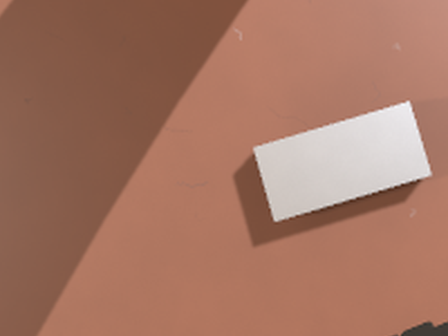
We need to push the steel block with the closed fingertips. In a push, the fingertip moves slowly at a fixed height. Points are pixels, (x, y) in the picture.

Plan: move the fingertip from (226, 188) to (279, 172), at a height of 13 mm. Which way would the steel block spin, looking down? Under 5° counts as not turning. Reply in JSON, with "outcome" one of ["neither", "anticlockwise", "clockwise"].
{"outcome": "neither"}
